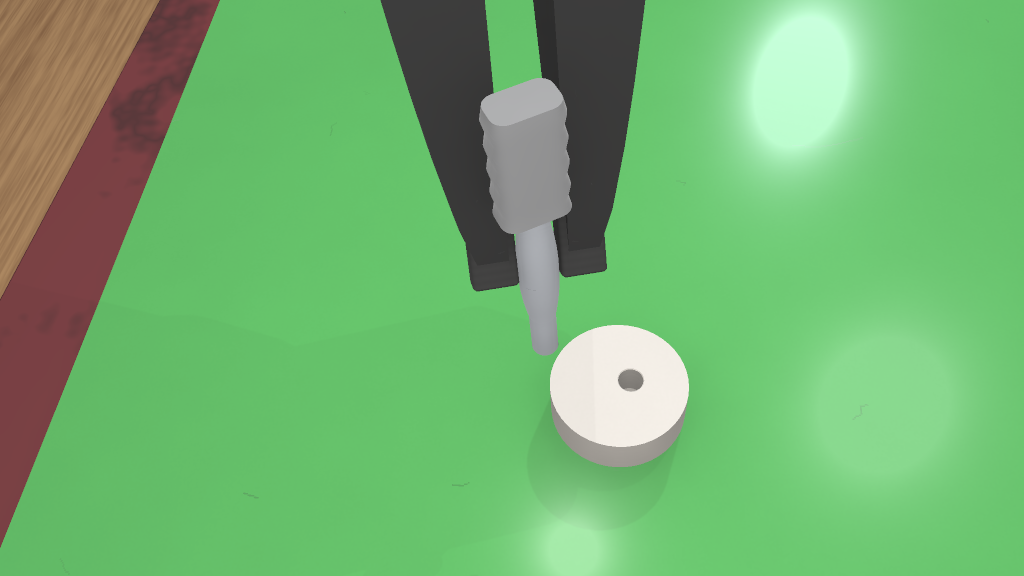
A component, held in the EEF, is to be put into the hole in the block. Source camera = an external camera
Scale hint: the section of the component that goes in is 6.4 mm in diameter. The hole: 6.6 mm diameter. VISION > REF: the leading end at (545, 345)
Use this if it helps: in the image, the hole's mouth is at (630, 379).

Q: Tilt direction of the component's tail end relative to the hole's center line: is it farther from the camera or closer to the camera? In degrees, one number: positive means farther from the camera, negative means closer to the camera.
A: 3

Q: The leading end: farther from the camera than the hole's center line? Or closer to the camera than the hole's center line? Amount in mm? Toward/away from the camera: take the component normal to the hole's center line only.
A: Closer, 3 mm

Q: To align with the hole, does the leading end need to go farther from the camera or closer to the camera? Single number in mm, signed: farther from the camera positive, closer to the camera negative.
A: 3

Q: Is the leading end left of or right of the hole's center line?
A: Left

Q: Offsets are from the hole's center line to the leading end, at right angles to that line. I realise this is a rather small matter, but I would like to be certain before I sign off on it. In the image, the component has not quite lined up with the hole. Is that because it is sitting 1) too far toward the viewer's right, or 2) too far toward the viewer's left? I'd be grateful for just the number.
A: 2
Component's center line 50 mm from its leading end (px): (531, 206)
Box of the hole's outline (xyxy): [618, 369, 643, 390]
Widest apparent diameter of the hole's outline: 25 px
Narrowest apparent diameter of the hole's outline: 22 px
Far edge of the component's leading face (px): (545, 334)
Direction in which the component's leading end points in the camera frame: [0.08, 0.61, 0.79]
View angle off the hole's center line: 29°
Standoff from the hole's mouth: 22 mm
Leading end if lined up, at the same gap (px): (633, 335)
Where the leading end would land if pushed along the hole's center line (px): (548, 388)
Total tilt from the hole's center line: 4°
